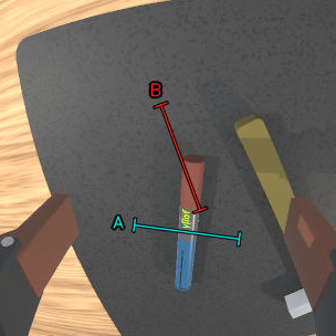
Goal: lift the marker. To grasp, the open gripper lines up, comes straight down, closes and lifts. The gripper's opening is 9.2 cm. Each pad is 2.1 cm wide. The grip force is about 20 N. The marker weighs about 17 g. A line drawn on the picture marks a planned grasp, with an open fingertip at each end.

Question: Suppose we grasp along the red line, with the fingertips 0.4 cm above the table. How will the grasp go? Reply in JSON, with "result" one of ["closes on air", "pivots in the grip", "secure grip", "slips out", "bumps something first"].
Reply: {"result": "bumps something first"}
